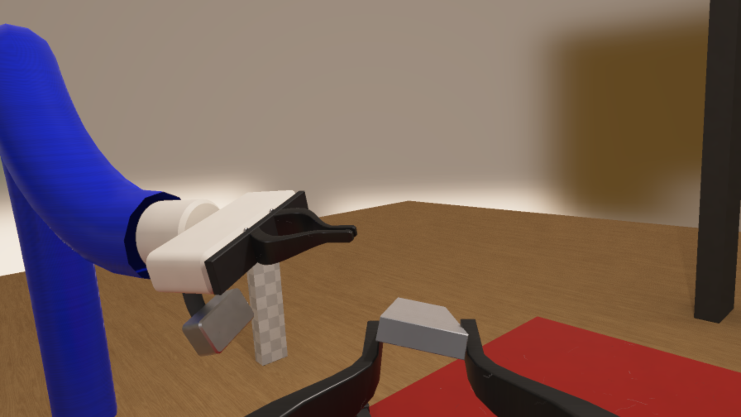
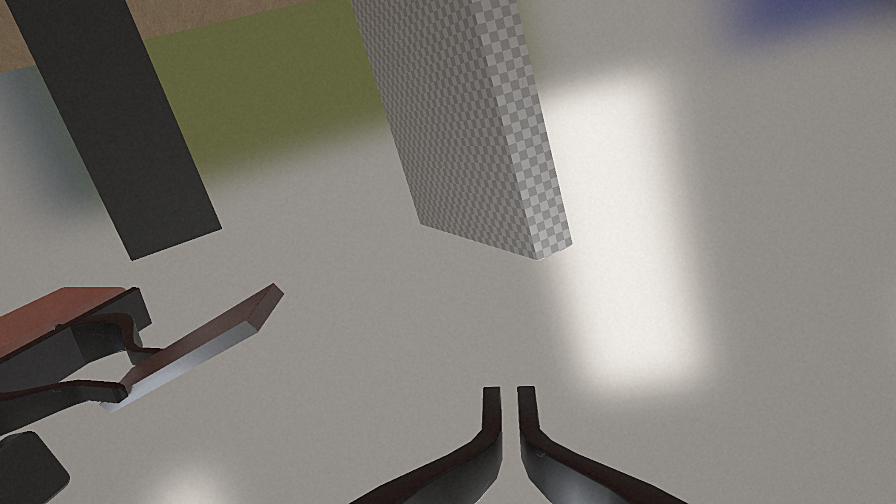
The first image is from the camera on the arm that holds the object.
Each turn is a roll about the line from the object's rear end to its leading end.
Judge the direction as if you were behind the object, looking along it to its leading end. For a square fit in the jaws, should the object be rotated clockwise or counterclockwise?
Counterclockwise

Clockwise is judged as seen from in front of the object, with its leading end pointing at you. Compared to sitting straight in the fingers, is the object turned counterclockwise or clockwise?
Counterclockwise
